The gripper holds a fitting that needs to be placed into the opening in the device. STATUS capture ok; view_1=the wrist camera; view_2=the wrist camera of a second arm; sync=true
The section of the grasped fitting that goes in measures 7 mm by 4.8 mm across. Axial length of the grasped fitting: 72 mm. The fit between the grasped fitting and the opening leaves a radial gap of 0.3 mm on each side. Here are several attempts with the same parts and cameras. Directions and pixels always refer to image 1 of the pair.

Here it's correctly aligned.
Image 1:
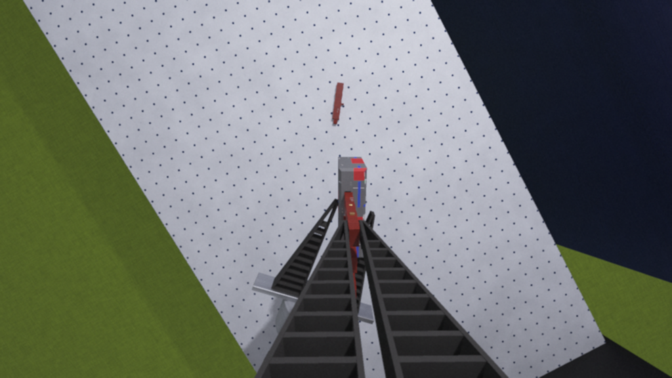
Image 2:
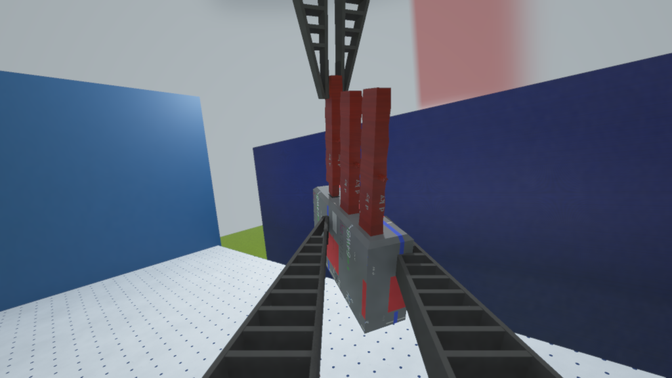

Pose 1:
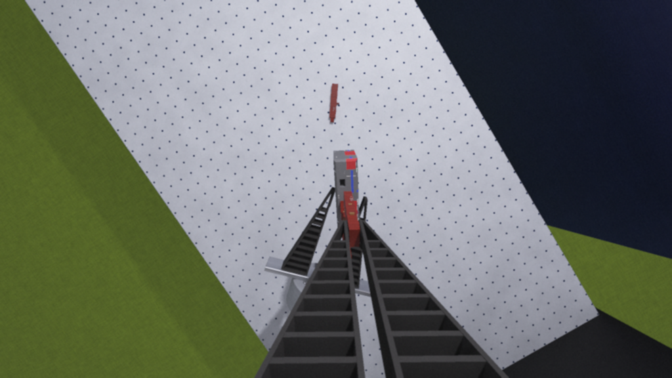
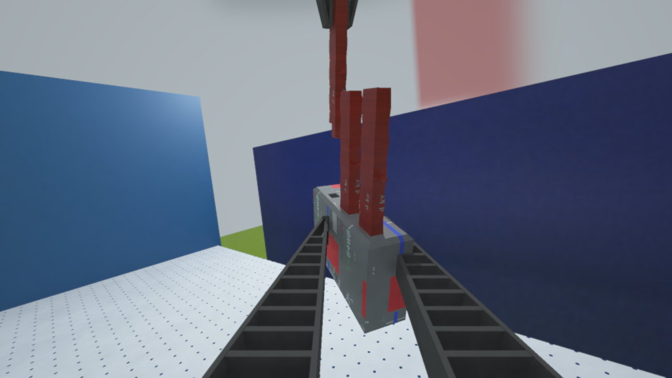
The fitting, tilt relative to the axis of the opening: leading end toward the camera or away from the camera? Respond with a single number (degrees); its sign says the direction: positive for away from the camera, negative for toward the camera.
-1
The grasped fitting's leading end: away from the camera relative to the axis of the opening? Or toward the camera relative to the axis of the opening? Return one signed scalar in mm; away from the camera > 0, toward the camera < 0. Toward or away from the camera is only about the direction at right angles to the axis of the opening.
-1
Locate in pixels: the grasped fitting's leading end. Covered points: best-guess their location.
(347, 194)
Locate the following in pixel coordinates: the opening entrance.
(342, 183)
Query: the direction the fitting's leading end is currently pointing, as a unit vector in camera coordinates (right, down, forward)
[-0.02, -0.33, 0.94]
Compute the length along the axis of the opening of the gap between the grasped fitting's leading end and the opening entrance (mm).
38 mm

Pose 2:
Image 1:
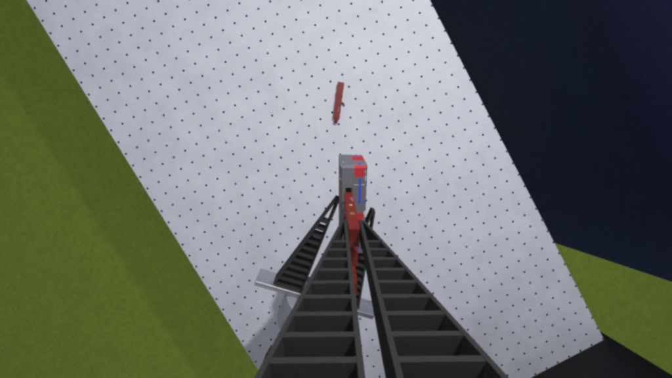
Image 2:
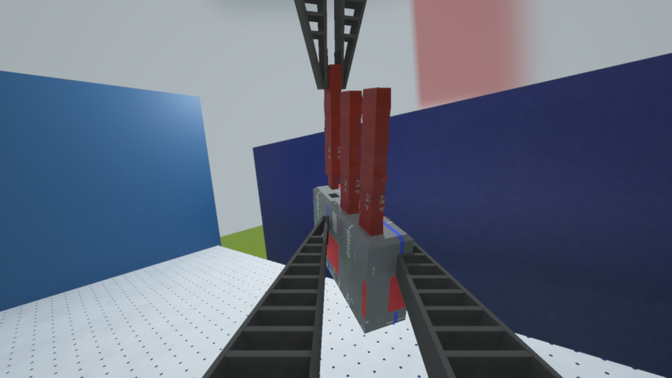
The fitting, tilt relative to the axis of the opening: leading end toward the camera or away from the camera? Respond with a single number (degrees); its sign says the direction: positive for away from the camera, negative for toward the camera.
0
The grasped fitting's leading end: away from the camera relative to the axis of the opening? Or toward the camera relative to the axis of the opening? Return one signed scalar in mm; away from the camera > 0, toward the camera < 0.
1
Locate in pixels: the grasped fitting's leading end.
(347, 195)
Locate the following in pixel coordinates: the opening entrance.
(348, 192)
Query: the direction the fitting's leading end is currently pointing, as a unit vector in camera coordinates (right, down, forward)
[-0.01, -0.32, 0.95]
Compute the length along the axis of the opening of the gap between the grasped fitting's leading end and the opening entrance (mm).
6 mm

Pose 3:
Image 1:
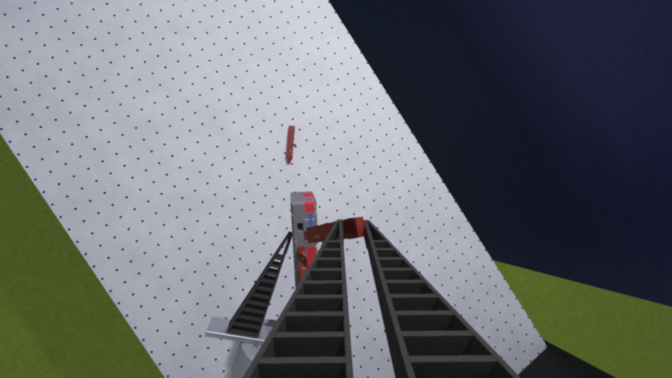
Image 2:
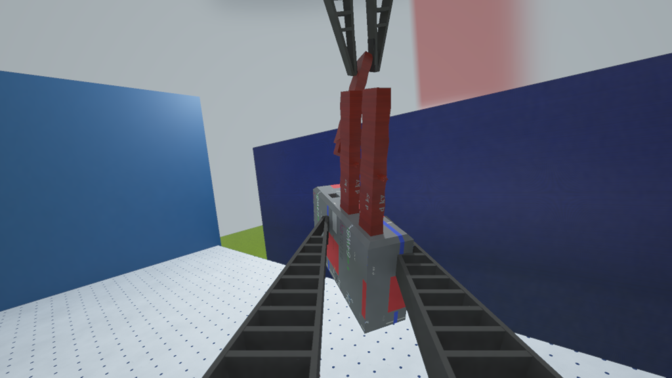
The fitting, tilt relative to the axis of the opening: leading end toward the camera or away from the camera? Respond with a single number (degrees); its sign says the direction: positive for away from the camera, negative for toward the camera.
20
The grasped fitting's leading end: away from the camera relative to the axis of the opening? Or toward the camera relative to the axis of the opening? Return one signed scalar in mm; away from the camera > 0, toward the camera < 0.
-1
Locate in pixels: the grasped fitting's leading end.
(306, 235)
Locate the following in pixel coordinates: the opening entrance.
(300, 227)
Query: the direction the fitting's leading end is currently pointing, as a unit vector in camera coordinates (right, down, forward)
[-0.55, 0.22, 0.81]
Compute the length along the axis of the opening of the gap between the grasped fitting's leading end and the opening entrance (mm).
27 mm

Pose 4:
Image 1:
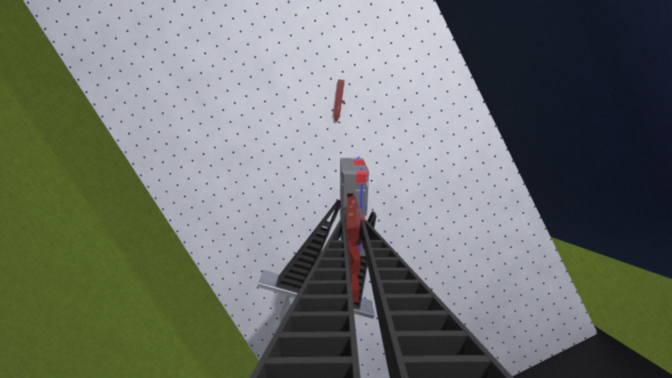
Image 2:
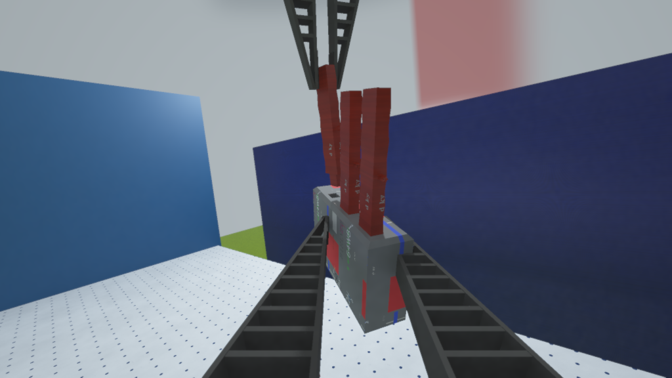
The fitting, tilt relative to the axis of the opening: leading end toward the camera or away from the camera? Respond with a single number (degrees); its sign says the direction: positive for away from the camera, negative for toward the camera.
6
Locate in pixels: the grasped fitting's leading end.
(353, 200)
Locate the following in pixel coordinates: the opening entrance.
(350, 197)
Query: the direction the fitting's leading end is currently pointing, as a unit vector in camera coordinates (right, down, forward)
[0.06, -0.26, 0.96]
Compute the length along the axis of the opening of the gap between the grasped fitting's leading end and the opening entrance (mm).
7 mm

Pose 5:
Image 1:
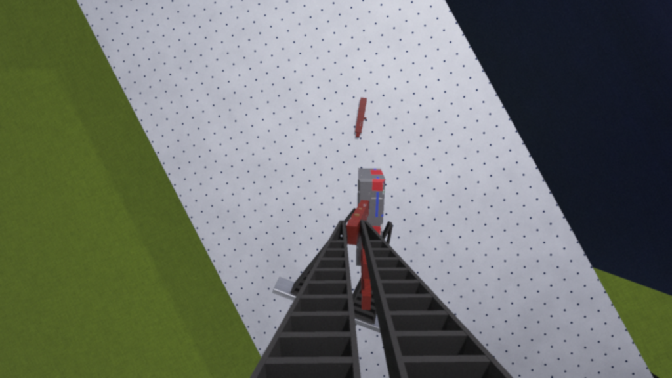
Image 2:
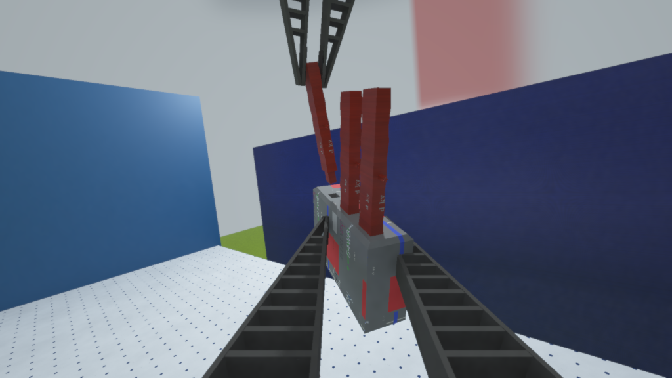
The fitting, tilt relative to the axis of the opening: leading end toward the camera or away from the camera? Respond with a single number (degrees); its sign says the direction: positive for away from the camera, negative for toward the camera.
5
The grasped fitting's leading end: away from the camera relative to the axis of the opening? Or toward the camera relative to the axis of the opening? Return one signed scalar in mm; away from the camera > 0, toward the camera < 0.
-3
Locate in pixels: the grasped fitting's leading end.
(366, 204)
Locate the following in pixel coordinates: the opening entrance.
(366, 205)
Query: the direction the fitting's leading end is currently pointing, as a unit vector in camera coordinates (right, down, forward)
[0.23, -0.19, 0.95]
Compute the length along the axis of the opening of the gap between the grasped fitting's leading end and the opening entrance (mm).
8 mm
